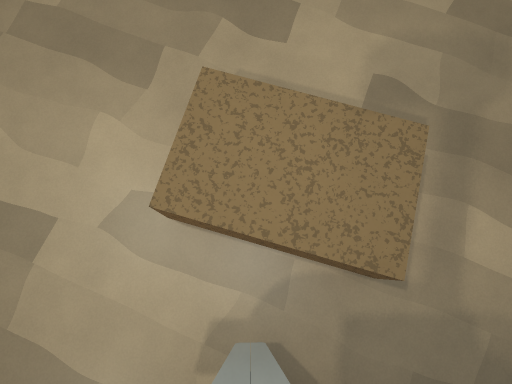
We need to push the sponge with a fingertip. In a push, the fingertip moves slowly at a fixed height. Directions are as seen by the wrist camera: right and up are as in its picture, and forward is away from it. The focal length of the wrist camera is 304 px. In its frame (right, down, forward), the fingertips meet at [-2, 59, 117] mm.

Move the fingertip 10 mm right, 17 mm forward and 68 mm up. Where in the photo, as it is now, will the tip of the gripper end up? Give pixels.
[272, 171]

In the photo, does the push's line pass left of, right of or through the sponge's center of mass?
Left of it

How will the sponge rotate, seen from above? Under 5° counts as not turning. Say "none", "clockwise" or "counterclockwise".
clockwise
